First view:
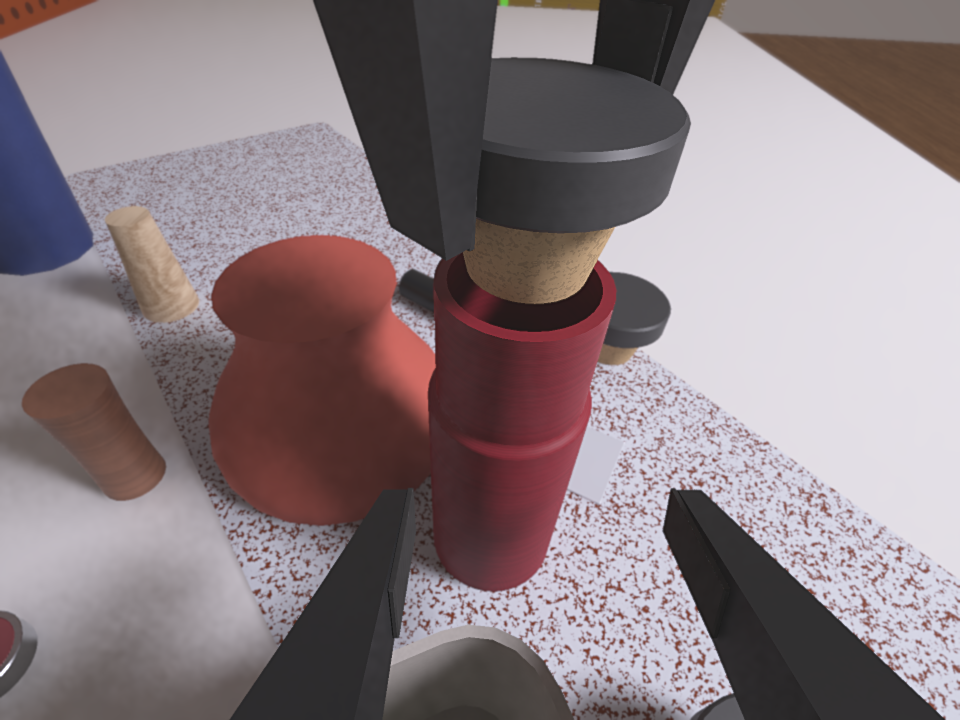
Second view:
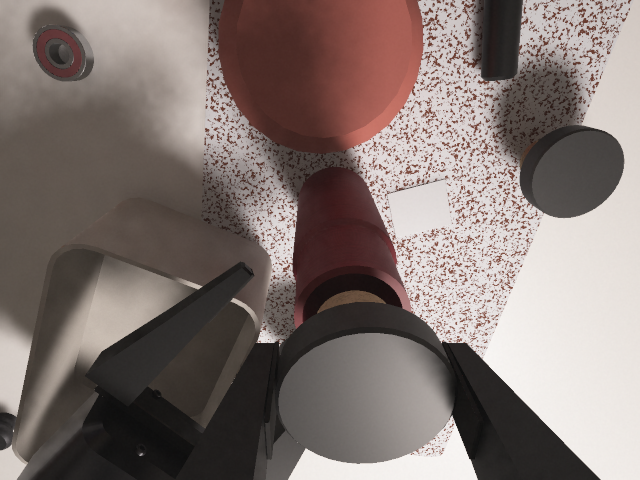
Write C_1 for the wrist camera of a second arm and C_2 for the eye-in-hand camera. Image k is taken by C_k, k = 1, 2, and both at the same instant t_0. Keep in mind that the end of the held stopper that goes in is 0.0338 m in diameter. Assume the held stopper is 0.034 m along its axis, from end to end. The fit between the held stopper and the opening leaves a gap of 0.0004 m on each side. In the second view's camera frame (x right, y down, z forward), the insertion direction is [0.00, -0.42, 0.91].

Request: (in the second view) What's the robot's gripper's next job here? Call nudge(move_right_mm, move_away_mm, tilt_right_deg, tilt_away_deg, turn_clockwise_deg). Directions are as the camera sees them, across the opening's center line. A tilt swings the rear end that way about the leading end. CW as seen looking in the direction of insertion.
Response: nudge(0.0, 0.0, 0, 0, 0)
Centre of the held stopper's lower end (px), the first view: x=526, y=265
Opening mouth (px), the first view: x=524, y=279
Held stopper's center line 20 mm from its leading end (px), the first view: x=538, y=176
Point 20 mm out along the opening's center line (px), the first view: x=535, y=195
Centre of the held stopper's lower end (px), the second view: x=353, y=323
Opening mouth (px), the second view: x=352, y=317
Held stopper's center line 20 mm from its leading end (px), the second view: x=360, y=365
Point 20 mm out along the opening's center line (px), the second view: x=358, y=356
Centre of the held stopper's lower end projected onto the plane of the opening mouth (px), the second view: x=352, y=317
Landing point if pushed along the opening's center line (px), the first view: x=524, y=279
